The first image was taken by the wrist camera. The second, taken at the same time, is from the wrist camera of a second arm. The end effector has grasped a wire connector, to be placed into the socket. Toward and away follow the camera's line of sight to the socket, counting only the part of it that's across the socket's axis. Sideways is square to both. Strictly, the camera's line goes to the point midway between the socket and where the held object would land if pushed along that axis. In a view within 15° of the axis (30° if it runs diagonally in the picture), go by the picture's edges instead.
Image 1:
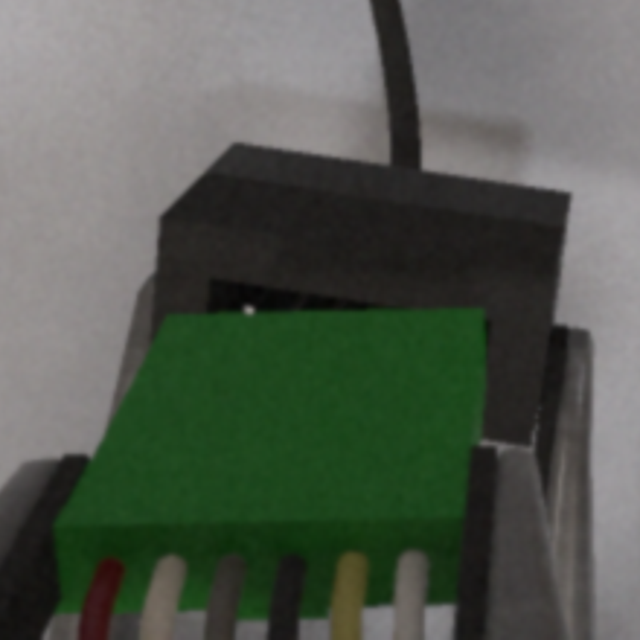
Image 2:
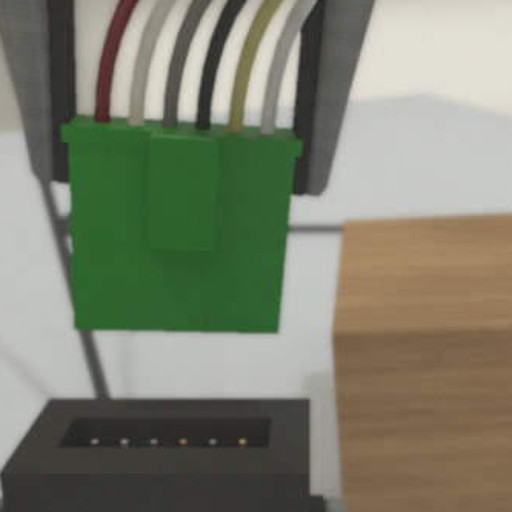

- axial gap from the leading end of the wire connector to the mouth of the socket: 14 mm
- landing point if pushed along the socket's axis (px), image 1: [365, 276]
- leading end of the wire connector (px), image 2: [179, 321]
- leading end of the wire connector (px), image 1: [328, 343]
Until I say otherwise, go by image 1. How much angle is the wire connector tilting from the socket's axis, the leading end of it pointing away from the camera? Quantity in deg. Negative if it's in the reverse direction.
-1
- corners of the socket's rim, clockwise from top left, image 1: [209, 277], [491, 321], [482, 389], [203, 345]
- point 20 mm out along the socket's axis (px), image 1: [290, 440]
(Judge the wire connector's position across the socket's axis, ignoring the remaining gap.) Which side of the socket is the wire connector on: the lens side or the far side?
the lens side
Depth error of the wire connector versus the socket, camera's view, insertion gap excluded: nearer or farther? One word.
nearer
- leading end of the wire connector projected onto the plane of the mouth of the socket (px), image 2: [185, 407]
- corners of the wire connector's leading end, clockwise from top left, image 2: [81, 308], [275, 313], [278, 335], [73, 331]
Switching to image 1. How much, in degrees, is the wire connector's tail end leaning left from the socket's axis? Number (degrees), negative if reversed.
-7
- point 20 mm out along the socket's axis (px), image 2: [158, 302]
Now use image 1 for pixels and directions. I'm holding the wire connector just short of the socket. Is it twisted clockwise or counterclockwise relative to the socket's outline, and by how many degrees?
Counterclockwise, 8 degrees.
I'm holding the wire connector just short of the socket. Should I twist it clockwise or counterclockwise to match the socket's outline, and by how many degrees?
Clockwise, 8 degrees.
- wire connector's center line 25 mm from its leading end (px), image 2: [185, 154]
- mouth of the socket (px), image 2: [167, 432]
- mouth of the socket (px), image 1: [346, 333]
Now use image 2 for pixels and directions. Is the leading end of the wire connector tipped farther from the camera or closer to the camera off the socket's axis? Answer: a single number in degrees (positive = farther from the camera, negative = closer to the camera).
5
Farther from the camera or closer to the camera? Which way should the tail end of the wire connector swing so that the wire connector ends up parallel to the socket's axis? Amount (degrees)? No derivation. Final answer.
farther, 5°
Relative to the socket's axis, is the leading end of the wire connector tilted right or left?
left
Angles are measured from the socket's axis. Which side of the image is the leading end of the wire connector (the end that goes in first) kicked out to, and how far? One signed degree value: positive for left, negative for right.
5°
